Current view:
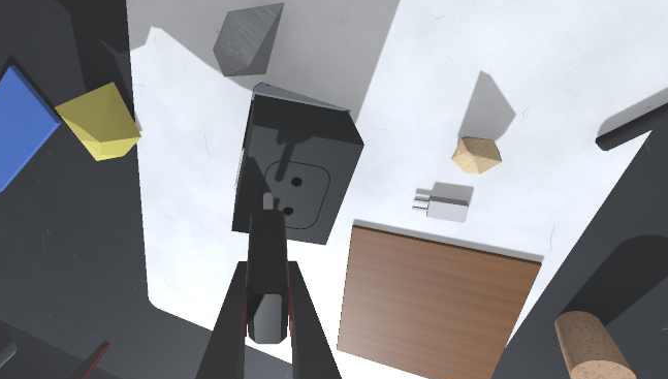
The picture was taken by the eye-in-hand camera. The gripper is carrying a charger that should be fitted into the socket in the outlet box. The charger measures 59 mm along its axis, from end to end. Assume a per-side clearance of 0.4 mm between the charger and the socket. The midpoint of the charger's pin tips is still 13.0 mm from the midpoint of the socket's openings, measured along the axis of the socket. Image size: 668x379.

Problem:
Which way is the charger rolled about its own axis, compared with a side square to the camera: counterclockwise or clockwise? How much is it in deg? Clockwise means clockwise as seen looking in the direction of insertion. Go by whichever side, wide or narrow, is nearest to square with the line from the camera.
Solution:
Counterclockwise, 1°

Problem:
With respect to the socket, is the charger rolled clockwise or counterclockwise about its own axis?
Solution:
Counterclockwise

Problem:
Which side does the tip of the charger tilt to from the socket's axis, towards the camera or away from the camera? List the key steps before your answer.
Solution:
If it were straight, the charger would be seen about 38° from end-on
It's seen about 41° from end-on
Its rear end leans 41 - 38 = 3° away from the camera, so its tip points towards the camera
Answer: Towards

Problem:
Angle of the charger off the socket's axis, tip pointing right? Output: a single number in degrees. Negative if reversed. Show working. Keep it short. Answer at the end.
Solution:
Tip at [268, 210]
50 mm back along its center line: [267, 298]
If it were straight, that would be at [269, 293]
The difference has a component of 2.0 px left
At about 2.67 px/mm, that's 2.0 / 2.67 = 0.7 mm
Its rear end leans asin(0.7 / 50) = 1° that way, so its tip points right
Answer: 1

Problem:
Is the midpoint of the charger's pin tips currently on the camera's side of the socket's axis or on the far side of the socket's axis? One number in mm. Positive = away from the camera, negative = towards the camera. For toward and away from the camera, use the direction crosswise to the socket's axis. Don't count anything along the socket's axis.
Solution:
-2.1
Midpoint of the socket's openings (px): [292, 196]
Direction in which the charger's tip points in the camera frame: [0.02, -0.58, 0.82]
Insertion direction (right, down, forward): [0.00, -0.53, 0.85]
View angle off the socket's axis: 36°
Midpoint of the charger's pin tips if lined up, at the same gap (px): [294, 212]
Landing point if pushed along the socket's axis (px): [268, 195]
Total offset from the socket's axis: 12.7 mm
